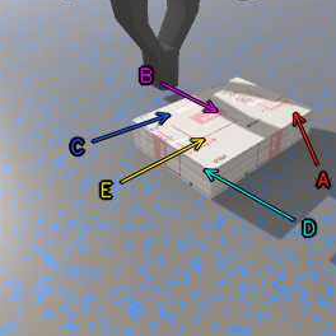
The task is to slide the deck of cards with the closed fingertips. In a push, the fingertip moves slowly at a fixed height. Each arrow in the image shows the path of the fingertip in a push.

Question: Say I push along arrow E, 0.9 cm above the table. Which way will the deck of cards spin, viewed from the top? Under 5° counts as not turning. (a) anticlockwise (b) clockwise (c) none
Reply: c
